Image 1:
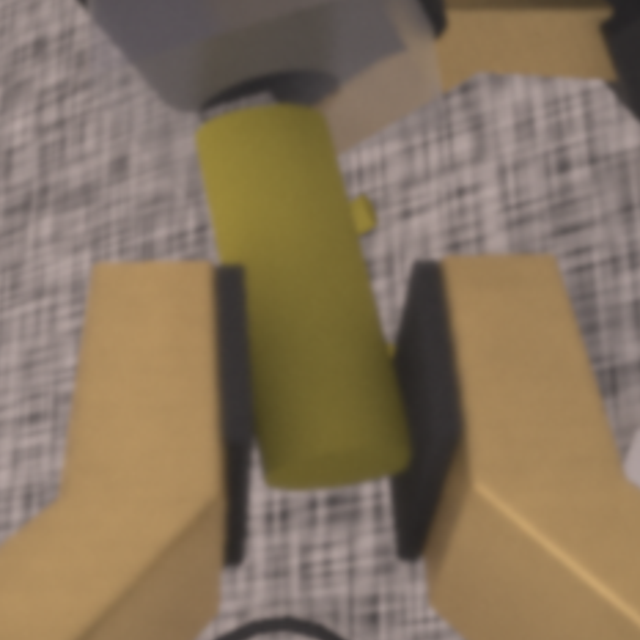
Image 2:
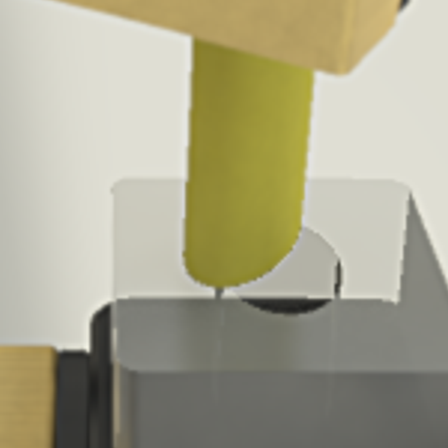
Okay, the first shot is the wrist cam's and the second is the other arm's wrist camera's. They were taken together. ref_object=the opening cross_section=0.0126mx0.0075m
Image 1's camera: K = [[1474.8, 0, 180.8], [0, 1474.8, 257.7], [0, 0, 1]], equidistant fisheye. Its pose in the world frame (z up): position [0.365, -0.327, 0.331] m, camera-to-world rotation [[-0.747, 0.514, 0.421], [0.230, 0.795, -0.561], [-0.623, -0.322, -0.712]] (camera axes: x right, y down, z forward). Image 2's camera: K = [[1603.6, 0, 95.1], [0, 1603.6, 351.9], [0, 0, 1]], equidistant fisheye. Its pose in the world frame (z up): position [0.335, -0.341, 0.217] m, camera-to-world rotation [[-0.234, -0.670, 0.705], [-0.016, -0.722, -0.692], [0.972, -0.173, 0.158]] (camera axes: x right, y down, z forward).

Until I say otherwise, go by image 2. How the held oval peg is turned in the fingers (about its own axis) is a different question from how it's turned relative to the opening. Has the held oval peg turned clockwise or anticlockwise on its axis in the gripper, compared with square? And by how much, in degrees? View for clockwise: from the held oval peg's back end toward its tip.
1.3 degrees clockwise

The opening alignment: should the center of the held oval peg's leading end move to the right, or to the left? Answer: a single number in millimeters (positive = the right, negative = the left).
2.3

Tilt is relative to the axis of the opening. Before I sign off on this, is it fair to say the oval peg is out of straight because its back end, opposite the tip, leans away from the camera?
No

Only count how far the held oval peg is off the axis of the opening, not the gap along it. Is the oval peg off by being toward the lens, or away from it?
Away from the lens, 1.5 mm.

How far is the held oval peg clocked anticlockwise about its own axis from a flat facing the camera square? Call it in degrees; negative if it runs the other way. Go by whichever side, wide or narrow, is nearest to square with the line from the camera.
-20.6

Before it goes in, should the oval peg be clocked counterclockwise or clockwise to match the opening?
counterclockwise

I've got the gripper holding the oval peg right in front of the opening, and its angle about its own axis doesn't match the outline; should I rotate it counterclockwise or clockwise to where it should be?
Rotate it 27.1° counterclockwise.

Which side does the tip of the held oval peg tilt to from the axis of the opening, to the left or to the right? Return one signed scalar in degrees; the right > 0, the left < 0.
-1.1
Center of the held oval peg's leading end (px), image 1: (261, 129)
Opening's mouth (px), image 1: (270, 102)
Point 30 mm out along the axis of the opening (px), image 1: (292, 437)
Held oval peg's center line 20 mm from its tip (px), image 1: (308, 331)
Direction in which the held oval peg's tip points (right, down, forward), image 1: [-0.15, -0.82, 0.55]
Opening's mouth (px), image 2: (279, 263)
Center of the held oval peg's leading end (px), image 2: (243, 236)
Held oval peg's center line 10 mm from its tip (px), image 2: (252, 95)
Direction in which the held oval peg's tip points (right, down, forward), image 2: [0.00, 0.78, 0.63]
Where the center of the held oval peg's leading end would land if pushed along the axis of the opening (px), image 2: (242, 249)
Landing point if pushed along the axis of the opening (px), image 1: (260, 120)
